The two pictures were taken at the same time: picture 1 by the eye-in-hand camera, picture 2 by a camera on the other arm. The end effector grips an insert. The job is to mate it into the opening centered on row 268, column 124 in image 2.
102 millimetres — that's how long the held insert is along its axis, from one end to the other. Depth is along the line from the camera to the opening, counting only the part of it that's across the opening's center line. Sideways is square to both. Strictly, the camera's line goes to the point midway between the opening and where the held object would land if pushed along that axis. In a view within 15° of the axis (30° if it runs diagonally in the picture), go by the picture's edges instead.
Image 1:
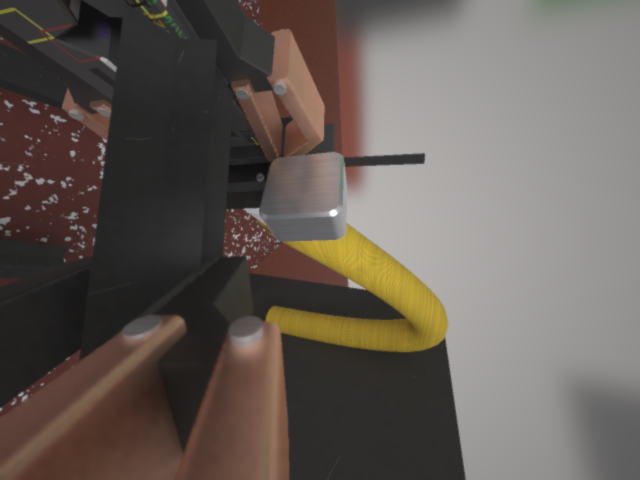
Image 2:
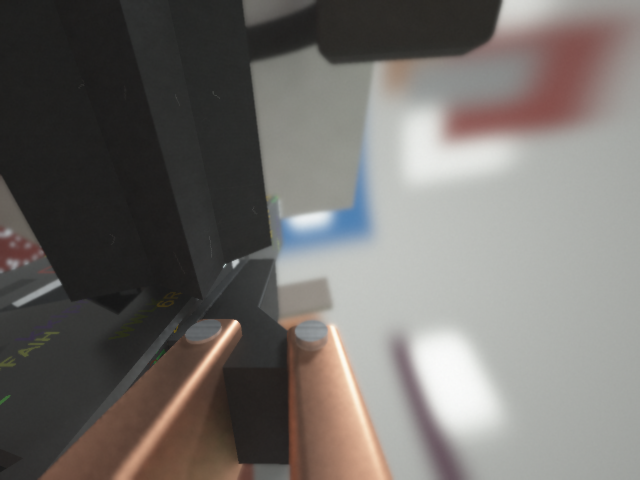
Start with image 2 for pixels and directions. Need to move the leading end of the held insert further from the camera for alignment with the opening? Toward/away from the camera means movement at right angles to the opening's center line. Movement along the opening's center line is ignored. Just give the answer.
Yes

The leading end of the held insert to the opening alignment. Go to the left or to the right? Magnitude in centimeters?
Left, 1.11 cm

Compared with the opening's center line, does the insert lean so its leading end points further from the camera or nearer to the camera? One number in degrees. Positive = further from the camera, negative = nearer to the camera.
-1

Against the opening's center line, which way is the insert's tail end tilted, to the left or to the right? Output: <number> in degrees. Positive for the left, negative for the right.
1
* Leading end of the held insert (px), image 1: (179, 64)
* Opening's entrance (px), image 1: (121, 48)
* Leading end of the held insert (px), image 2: (187, 257)
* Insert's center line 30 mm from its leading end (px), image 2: (138, 86)
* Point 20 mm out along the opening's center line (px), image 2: (89, 180)
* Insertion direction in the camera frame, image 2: [0.01, 0.92, 0.40]
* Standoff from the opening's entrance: 0.46 cm
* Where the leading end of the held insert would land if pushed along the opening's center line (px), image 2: (192, 276)
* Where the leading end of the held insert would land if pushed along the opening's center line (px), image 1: (180, 50)
